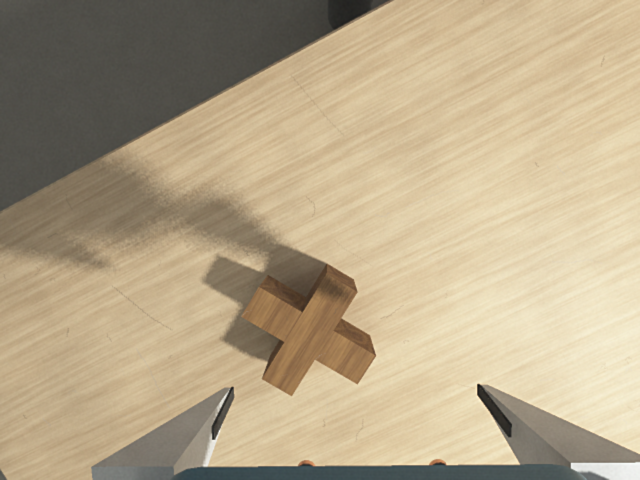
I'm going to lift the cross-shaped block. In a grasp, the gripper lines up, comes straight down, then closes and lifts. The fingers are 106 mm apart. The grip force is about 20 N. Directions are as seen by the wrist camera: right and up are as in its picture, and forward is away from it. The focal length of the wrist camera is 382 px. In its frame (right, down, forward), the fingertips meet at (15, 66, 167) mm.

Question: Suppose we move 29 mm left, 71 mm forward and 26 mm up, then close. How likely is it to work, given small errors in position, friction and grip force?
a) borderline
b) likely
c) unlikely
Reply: b

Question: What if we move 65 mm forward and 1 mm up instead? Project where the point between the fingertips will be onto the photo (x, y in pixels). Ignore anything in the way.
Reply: (344, 347)

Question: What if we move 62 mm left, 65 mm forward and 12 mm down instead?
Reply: (242, 368)

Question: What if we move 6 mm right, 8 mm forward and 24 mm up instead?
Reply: (365, 330)

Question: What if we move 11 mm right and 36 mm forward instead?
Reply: (368, 363)

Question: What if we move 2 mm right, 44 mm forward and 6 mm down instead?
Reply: (350, 370)

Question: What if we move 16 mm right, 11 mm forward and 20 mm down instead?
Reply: (386, 424)

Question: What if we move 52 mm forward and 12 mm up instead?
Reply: (346, 333)

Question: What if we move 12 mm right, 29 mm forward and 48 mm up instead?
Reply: (372, 274)
